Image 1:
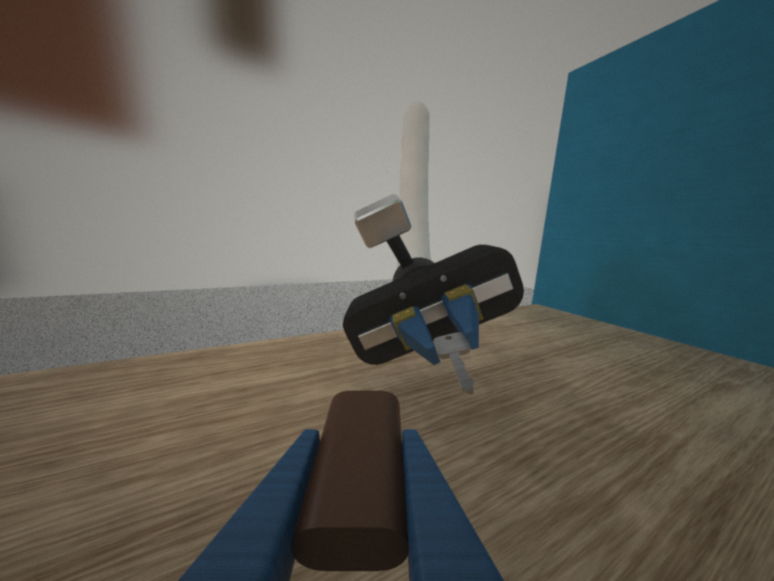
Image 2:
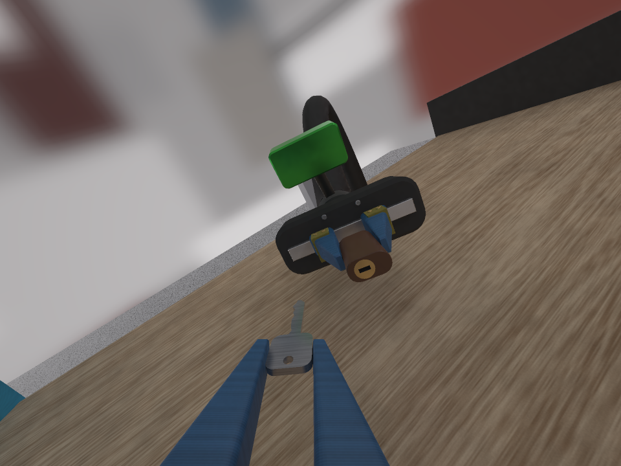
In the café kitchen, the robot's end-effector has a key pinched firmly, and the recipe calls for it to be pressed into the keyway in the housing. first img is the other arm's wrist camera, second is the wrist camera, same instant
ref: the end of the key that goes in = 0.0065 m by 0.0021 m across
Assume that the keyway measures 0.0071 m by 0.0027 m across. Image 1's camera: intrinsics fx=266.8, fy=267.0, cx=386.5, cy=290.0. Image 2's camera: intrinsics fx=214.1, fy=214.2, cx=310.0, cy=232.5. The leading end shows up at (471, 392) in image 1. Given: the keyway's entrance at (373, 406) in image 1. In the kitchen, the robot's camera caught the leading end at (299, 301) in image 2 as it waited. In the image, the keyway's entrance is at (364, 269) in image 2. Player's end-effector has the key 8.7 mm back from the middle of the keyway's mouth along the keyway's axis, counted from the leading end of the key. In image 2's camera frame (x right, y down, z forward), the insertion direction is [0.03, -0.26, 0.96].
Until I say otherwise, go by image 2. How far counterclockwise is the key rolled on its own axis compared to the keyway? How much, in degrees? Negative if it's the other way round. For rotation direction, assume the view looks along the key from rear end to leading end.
-15
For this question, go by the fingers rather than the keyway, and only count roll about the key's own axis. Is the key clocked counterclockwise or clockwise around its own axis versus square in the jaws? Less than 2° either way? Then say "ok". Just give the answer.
Counterclockwise
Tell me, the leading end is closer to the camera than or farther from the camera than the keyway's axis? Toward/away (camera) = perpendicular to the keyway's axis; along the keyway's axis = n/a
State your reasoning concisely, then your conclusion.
Image 2: leading end at (299, 301), keyway at (364, 269)
Image 1: leading end at (471, 392), keyway at (373, 406)
Let g be the gap along the axis, d the offset away from image 2's camera, and s the offset to the right in image 2
s ≈ -40.2 mm
In image 2 it looks 1.9 mm out along the axis: 0.46 g + 0.84 d + 0.29 s = 1.9
In image 1 it looks 7.9 mm out along the axis: 0.66 g - 0.71 d - 0.26 s = 7.9
Solving: g = 8.5 mm, d = 11.5 mm
=> Farther
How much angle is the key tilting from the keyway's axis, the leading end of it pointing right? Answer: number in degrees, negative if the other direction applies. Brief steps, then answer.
Leading end at (299, 301)
30 mm back along its center line: (293, 338)
If it were straight, that would be at (294, 340)
The difference has a component of 0.5 px left
At about 2.22 px/mm, that's 0.5 / 2.22 = 0.2 mm
Its rear end leans asin(0.2 / 30) = 0° that way
=> 0
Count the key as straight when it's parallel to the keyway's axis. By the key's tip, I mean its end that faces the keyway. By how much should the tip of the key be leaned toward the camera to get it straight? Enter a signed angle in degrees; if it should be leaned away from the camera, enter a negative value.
2°
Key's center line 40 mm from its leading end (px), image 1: (450, 343)
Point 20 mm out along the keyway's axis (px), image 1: (375, 375)
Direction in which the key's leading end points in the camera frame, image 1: [0.00, 0.34, -0.94]
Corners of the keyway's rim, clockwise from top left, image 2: (358, 269), (369, 265), (371, 268), (359, 273)
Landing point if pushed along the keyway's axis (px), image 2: (300, 293)
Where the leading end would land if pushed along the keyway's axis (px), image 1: (477, 406)
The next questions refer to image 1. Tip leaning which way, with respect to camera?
Away from the camera.
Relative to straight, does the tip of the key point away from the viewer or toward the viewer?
away
